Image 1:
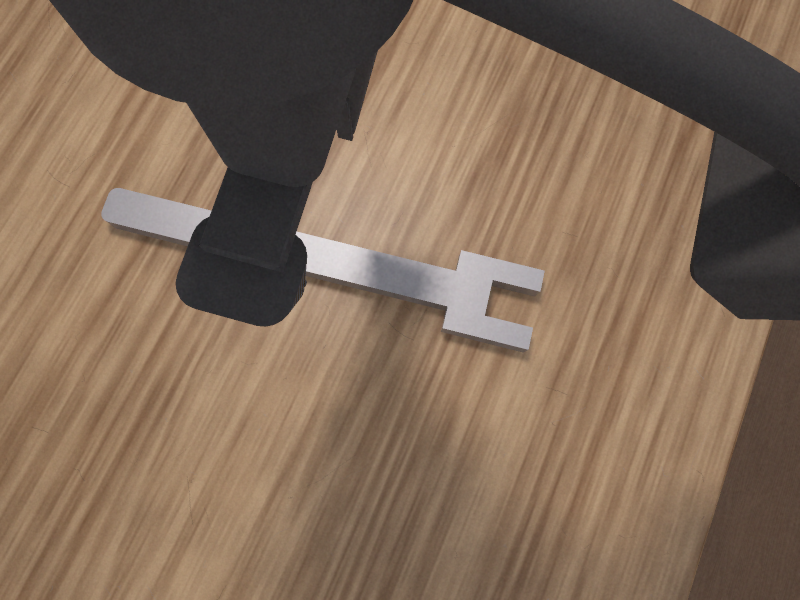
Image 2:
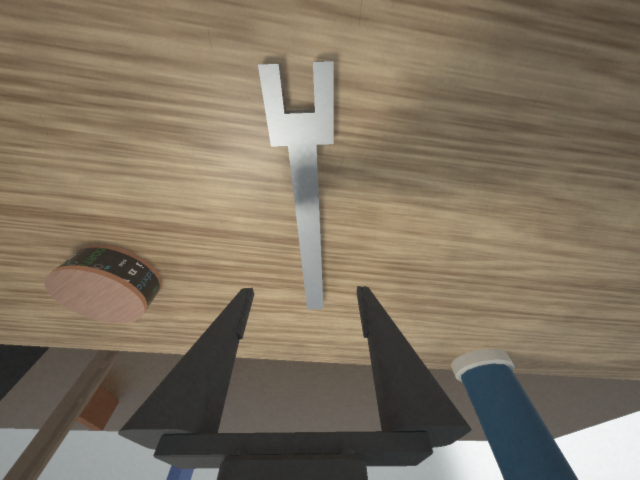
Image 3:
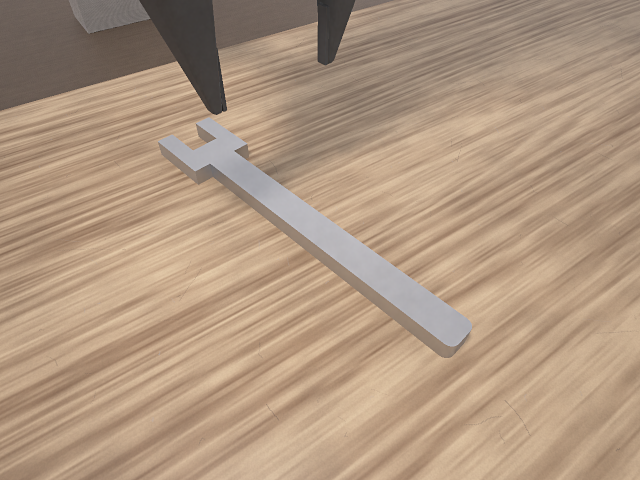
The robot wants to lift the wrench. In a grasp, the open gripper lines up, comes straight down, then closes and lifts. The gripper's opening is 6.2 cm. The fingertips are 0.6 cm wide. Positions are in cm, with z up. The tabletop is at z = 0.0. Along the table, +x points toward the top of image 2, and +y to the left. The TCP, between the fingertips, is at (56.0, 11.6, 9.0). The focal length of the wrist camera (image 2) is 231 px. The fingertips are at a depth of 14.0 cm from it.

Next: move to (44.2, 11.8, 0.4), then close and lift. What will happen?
It swings in the fingers, since they grip too far from its center of mass.
